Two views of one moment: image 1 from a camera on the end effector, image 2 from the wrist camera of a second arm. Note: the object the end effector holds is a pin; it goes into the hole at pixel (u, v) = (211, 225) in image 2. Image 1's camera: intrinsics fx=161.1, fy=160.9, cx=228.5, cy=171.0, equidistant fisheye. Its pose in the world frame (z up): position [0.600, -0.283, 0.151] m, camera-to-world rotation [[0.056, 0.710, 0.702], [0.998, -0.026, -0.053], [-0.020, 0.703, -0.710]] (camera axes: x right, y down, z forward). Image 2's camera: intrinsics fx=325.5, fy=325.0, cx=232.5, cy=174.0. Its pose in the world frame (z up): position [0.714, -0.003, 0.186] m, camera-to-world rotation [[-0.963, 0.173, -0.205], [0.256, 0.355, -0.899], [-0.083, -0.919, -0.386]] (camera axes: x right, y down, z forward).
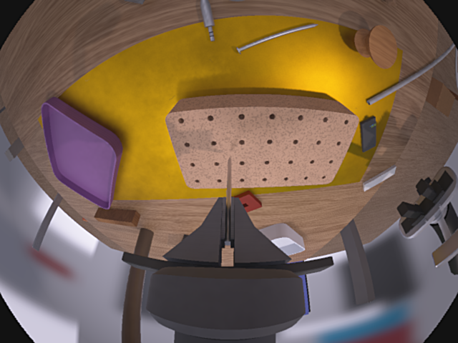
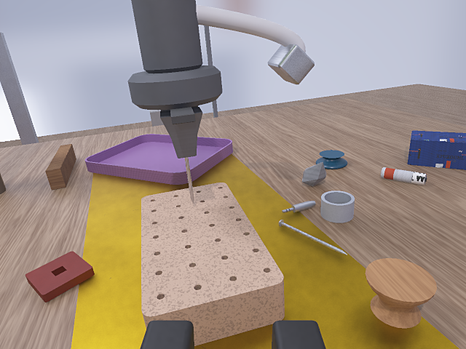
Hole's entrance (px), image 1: (269,142)
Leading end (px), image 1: (229,157)
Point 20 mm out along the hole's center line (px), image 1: (274,156)
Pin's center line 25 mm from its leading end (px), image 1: (229,177)
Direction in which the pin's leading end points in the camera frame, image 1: [0.02, -0.70, 0.71]
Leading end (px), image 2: (193,203)
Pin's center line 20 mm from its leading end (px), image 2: (190,184)
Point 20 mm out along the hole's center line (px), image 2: (209,205)
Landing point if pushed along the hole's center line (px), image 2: (194,209)
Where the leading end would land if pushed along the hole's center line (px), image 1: (229,152)
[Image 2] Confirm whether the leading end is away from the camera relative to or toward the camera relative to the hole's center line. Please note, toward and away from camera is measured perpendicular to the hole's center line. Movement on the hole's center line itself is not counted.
Away
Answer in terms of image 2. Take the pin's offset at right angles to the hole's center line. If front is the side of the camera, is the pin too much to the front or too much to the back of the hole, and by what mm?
Too much to the back, 34.5 mm.
